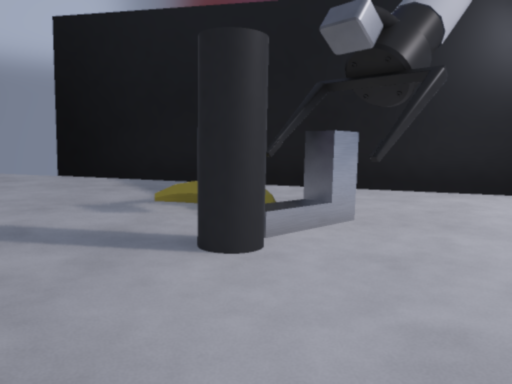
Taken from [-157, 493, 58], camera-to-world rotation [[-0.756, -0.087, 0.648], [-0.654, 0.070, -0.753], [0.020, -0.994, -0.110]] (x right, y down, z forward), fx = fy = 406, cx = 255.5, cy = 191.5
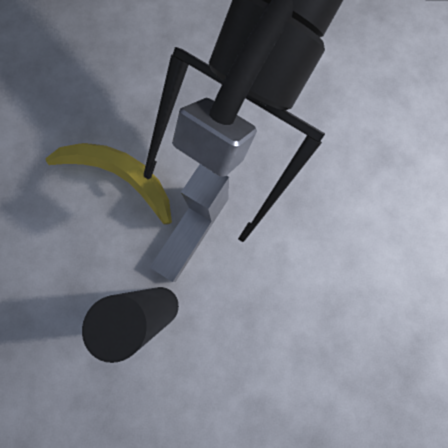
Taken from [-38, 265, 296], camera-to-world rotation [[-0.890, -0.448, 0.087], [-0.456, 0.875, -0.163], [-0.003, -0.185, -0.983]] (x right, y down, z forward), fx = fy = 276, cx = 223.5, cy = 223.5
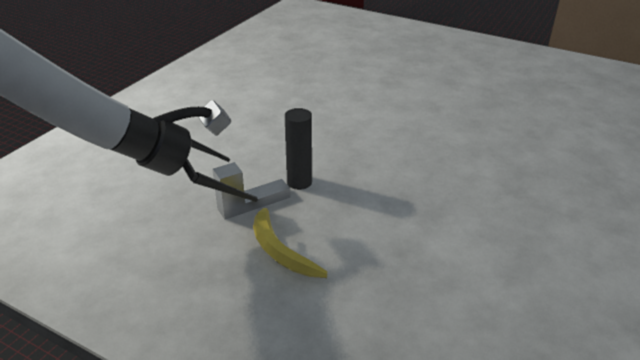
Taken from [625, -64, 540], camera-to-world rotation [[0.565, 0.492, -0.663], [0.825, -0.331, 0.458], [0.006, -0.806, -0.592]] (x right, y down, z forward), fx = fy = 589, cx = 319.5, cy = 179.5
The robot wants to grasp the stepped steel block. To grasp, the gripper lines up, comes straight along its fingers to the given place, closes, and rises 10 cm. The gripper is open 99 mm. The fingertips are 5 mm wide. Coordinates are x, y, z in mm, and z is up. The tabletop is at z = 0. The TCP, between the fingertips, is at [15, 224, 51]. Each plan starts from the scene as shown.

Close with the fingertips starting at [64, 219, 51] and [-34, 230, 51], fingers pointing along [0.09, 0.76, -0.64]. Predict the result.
It's held firmly, and lifts cleanly.

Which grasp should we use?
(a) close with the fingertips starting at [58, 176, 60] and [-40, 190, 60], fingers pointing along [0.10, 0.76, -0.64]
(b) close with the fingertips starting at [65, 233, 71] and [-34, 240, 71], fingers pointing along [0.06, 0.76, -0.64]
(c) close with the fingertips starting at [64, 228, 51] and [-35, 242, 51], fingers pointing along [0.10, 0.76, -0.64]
(c)

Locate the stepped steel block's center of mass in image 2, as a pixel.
[198, 213]

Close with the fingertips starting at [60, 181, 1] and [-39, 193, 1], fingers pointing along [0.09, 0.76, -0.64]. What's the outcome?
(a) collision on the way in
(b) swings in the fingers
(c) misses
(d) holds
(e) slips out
a

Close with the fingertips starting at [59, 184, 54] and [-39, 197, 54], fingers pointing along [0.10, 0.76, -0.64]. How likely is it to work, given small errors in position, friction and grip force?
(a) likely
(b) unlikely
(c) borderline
c

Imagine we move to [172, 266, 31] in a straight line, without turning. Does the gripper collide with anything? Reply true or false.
true
